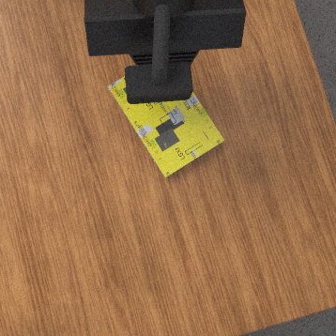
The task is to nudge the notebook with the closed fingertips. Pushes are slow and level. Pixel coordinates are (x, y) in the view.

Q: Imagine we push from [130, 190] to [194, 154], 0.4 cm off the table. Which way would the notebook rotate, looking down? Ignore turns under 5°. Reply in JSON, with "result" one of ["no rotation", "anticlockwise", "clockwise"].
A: {"result": "anticlockwise"}

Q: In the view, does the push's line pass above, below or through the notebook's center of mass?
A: Below it

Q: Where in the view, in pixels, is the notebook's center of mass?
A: [165, 113]

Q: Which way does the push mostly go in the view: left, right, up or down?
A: right
